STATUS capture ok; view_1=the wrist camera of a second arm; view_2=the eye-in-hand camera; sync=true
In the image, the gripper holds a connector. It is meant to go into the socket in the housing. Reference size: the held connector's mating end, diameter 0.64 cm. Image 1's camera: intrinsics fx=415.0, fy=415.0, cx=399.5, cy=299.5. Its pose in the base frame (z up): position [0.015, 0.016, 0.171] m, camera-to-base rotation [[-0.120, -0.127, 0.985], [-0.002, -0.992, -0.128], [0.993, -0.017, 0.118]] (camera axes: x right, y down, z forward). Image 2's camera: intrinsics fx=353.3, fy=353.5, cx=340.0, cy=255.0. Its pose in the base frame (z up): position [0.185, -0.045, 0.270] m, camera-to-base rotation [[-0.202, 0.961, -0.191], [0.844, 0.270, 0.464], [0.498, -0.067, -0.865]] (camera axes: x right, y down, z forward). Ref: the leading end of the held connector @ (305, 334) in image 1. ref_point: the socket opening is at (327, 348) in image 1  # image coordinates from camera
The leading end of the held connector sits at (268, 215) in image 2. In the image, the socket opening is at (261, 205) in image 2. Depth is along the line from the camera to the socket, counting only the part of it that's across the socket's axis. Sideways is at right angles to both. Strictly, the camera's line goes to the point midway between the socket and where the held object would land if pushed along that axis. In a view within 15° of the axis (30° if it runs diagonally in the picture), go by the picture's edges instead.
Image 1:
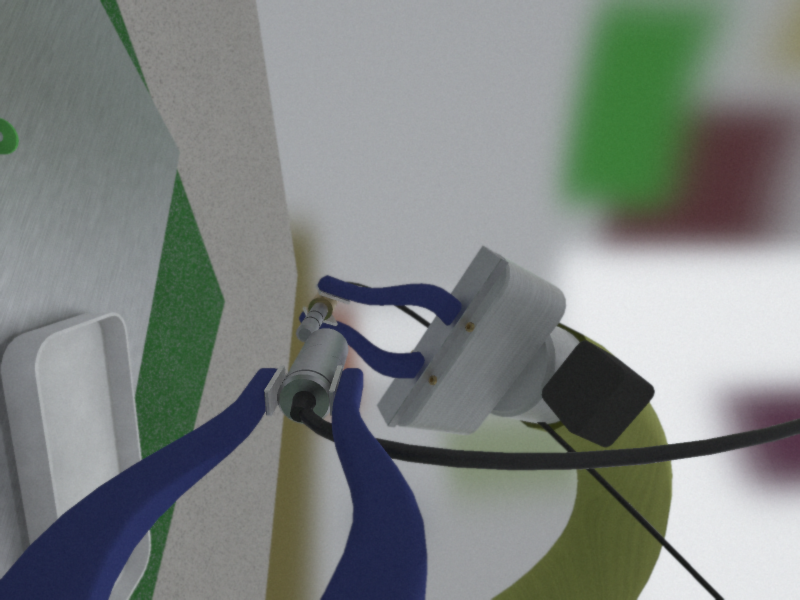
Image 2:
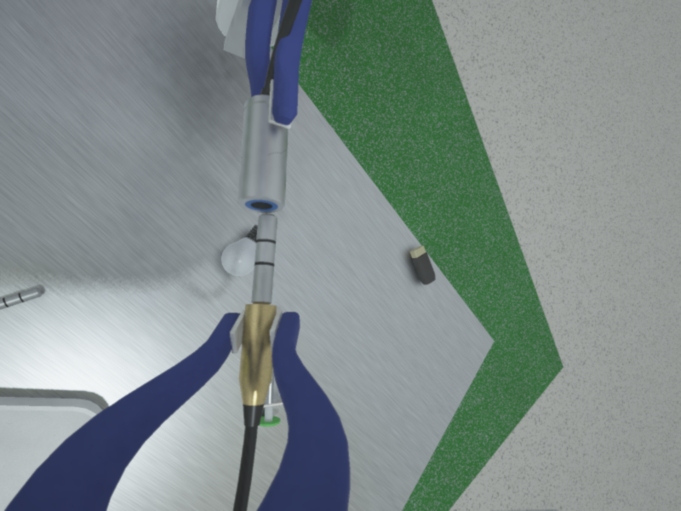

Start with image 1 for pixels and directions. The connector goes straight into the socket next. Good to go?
Not yet. Shift the connector 8.5 mm to the right and 0.8 mm further from the camera. Then push it straight in.
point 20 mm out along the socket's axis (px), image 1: (335, 327)
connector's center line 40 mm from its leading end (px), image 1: (324, 302)
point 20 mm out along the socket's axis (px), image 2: (258, 268)
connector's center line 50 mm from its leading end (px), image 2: (256, 371)
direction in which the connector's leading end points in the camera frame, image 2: [0.03, -0.98, 0.22]
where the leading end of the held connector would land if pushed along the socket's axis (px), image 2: (268, 214)
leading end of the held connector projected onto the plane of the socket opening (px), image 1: (304, 335)

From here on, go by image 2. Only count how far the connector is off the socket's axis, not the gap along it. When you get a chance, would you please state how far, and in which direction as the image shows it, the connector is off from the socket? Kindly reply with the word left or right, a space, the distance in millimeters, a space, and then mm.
right 2.2 mm

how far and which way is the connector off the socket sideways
2.2 mm right
